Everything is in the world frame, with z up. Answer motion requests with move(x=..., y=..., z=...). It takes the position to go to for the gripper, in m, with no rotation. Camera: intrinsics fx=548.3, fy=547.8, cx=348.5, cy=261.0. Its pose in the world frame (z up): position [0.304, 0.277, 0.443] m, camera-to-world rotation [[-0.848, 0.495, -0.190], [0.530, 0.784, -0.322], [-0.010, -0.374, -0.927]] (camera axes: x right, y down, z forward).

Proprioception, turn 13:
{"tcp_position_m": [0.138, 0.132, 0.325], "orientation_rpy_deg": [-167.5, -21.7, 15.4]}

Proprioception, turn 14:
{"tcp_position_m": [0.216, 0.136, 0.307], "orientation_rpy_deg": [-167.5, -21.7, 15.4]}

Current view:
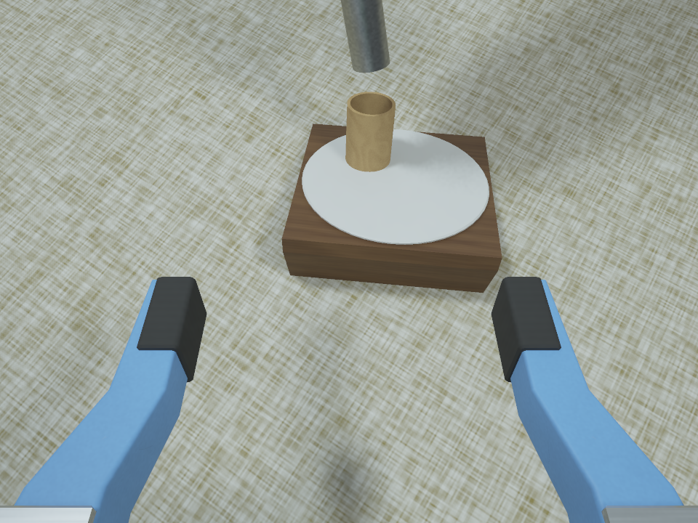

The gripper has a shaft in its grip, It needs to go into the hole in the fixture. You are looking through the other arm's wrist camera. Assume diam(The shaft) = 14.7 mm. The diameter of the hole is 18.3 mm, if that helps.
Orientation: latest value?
[-167.5, -21.7, 15.4]

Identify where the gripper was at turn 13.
[0.138, 0.132, 0.325]

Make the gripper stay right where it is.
move(x=0.216, y=0.136, z=0.307)
